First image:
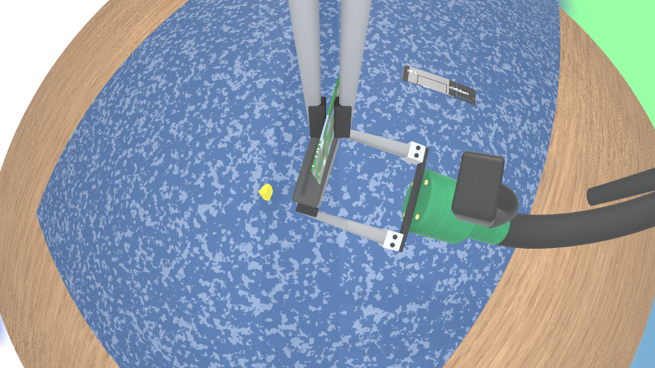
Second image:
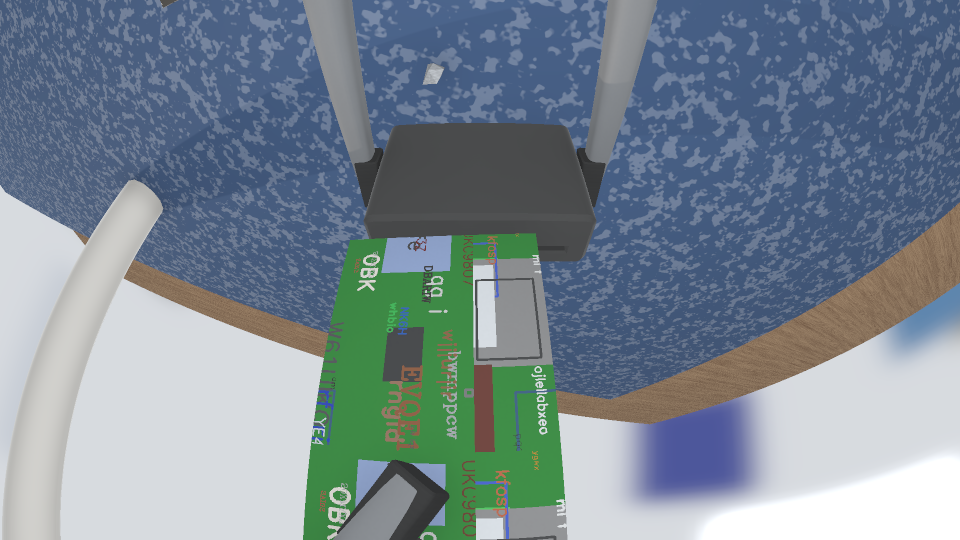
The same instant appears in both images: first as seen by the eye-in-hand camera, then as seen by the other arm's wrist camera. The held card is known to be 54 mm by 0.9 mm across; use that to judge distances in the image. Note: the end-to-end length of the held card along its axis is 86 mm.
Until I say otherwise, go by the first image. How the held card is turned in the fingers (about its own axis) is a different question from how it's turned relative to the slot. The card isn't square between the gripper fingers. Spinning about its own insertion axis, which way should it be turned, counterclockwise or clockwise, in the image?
counterclockwise
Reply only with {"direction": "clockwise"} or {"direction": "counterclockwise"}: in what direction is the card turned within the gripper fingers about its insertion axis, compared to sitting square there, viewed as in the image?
{"direction": "clockwise"}
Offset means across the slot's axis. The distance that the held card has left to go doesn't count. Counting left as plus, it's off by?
-13.2 mm
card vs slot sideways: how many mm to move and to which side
13.2 mm, left
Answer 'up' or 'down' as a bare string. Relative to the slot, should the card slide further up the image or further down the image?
down
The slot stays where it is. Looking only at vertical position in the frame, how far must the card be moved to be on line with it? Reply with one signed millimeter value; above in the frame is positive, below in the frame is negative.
-7.2 mm
